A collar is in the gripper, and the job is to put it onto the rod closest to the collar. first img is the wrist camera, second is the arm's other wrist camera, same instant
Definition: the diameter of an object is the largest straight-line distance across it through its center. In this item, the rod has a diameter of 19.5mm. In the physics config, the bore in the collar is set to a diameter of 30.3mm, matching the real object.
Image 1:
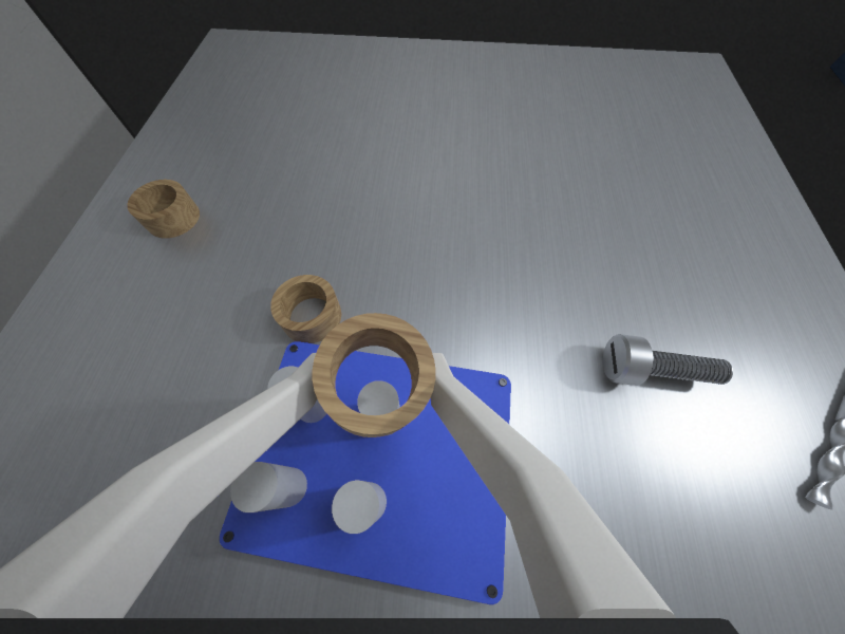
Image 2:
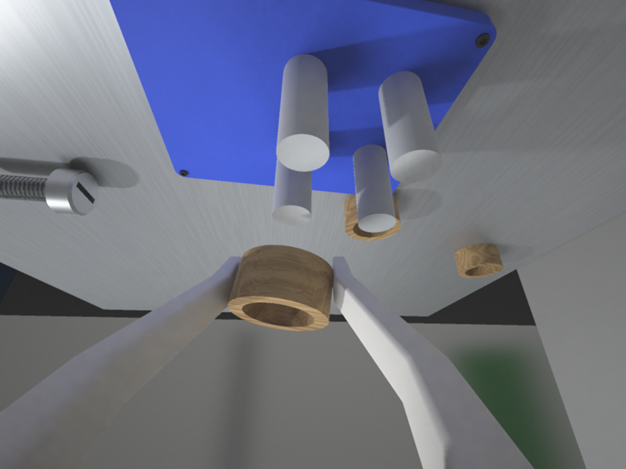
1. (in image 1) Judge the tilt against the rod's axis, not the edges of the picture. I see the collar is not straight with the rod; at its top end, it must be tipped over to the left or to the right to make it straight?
It must be tipped to the left.
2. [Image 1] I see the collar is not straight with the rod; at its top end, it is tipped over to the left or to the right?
It is tipped to the right.
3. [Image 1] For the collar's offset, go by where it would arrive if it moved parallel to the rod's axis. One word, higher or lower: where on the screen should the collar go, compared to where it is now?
lower
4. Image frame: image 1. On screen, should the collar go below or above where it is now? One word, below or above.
below
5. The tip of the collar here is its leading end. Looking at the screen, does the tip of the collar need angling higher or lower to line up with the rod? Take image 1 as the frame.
Lower
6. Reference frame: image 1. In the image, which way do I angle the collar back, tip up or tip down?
Tip down
